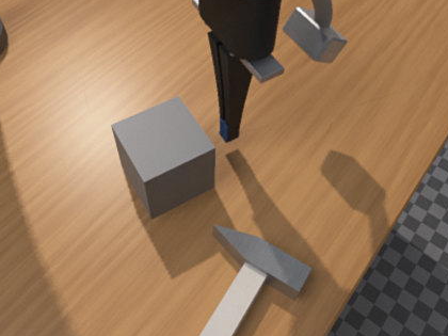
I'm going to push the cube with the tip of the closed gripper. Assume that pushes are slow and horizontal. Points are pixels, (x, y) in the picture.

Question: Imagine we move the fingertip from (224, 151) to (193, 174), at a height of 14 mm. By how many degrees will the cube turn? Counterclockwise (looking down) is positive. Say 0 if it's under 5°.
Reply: -12
